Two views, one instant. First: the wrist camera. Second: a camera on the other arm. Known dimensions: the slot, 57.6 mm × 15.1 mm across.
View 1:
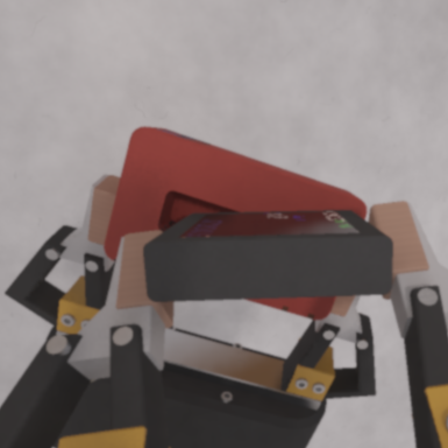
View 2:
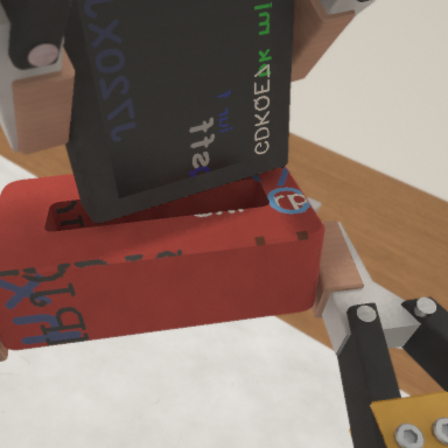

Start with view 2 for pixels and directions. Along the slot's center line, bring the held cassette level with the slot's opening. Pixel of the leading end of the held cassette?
(189, 191)

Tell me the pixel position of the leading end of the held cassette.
(188, 182)

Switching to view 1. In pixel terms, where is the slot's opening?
(243, 235)

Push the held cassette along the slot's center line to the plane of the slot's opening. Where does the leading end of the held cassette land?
(272, 230)

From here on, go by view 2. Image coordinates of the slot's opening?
(157, 204)

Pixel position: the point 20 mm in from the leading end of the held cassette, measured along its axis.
(180, 107)

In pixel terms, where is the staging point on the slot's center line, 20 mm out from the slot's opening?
(147, 129)

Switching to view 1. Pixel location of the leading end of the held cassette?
(272, 231)

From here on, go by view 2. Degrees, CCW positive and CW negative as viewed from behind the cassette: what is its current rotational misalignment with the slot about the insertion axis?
20°

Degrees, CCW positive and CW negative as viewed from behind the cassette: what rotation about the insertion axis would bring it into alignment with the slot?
-20°

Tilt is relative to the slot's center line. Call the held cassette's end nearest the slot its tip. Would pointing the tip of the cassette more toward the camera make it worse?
Yes

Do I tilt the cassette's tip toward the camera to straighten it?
No.

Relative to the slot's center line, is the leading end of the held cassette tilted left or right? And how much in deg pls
1° right

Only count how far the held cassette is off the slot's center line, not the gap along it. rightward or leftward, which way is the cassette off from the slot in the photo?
rightward

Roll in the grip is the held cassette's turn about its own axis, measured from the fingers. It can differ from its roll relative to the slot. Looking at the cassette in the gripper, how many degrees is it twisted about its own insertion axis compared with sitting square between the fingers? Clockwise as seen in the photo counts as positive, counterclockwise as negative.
5°

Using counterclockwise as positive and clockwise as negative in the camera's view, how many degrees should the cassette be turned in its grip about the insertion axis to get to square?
+5°

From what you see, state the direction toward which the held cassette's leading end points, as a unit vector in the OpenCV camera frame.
[0.08, 0.79, 0.61]

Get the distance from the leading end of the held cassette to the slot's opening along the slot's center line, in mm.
2.6

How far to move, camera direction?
5.1 mm toward the camera.

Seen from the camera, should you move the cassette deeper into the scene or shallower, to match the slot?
Shallower

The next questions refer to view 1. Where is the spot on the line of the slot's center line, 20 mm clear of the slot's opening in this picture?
(239, 248)
